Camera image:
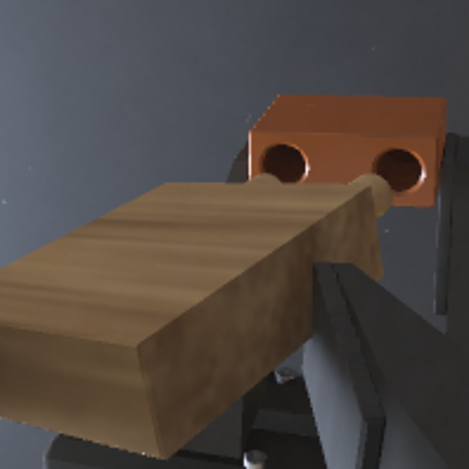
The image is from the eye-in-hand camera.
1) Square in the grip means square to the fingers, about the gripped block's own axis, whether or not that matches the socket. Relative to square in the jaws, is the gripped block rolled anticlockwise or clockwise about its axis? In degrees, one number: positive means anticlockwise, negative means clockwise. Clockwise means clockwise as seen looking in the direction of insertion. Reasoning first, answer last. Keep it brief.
Across its leading end, its midline runs from (317, 173) to (323, 210)
Square in the fingers, that would run from (321, 173) to (318, 210)
So it's rolled about 14° anticlockwise
So: 14
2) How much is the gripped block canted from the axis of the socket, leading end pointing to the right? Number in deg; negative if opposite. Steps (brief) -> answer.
Leading end at (320, 192)
50 mm back along its center line: (127, 316)
If it were straight, that would be at (249, 335)
The difference has a component of 121.0 px to the left
At about 8.1 px/mm, that's 121.0 / 8.1 = 14.9 mm
Its back end leans asin(14.9 / 50) = 17° that way, so its leading end points to the right
So: 17
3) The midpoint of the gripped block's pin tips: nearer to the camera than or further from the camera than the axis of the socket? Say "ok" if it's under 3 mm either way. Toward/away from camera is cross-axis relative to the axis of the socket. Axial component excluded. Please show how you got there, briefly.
Leading end at (320, 192), socket at (339, 168)
Gap along the axis ≈ 9.5 mm
Pushed straight in, it lands at (329, 173)
Its miss has a component of 8.2 px further from the camera
Scale that way ≈ 5.47 px/mm
Offset = 8.2 / 5.47 = 1.5 mm
So: ok
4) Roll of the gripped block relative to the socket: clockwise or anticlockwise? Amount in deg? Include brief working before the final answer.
Across its leading end, its midline runs from (317, 173) to (323, 210)
Matched to the socket, that would run from (320, 173) to (320, 210)
So it's rolled about 10° anticlockwise
So: 10 degrees anticlockwise
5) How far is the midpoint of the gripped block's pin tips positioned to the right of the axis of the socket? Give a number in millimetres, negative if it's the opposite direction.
-1.2
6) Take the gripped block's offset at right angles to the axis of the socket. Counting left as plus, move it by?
-1.2 mm
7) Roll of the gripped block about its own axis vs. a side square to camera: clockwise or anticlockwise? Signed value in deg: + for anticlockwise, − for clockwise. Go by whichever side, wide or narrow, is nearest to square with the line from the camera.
-29
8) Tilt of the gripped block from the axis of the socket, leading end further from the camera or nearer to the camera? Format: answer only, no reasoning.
nearer
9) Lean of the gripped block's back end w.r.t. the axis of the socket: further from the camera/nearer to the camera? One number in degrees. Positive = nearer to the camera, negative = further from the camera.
-9
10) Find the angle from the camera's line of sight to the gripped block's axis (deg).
35
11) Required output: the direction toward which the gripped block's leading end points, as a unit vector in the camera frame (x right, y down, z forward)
[0.64, -0.33, 0.69]
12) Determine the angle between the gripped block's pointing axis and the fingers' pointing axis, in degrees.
40
